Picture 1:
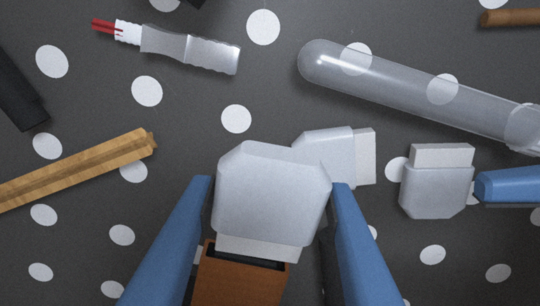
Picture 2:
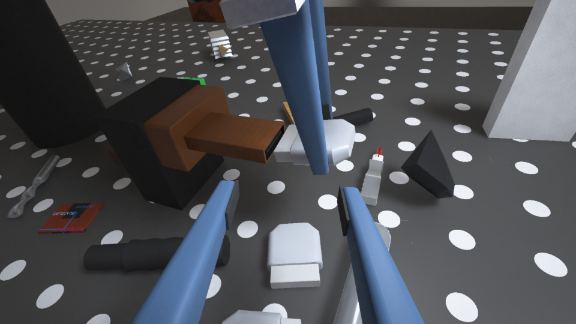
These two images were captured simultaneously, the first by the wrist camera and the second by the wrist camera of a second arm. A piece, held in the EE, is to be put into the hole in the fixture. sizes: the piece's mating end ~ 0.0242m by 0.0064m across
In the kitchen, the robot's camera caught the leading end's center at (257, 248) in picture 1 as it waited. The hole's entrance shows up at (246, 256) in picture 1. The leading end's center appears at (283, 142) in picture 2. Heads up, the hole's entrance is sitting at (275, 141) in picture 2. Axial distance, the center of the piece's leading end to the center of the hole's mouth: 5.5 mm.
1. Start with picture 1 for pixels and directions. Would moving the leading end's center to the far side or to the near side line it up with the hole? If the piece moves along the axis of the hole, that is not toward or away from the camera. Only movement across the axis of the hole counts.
far side
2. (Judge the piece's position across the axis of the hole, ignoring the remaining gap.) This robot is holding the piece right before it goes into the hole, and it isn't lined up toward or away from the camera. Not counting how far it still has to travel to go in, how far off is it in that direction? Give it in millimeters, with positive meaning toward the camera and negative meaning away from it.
+1.9 mm
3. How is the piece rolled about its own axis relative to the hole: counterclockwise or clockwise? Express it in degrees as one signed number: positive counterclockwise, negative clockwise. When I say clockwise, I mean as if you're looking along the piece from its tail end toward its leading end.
0.0
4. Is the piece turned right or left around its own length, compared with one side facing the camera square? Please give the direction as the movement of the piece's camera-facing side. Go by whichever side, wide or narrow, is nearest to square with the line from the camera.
right
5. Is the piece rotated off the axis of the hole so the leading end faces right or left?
right
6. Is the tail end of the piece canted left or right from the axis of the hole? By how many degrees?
1.8° left
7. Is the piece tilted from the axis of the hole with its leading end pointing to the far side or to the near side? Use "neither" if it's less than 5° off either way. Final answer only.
far side
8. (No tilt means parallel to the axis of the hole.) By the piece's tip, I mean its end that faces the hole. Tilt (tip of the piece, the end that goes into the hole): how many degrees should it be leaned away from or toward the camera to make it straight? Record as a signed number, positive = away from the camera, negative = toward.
-10.0°
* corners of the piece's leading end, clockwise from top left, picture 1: (218, 233), (297, 247), (297, 264), (214, 250)
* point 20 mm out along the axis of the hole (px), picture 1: (261, 202)
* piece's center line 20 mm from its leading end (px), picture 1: (269, 198)
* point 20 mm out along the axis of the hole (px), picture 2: (312, 147)
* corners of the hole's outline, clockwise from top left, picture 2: (283, 124), (284, 134), (266, 161), (264, 150)
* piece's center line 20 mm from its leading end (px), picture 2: (321, 141)
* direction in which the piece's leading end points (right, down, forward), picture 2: [-0.92, -0.01, 0.40]
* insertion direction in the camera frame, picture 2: [-0.93, -0.17, 0.33]
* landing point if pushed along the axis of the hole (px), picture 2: (273, 140)
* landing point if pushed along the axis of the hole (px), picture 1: (253, 263)
